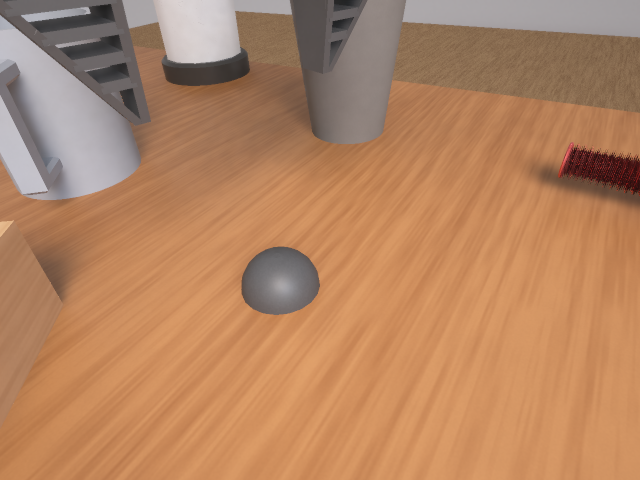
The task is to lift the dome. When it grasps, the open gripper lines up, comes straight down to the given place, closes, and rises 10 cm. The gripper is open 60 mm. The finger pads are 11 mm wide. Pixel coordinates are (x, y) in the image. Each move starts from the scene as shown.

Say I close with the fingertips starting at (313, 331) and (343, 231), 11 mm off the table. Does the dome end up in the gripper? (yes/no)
no

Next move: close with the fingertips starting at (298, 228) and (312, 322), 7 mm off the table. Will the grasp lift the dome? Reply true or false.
false
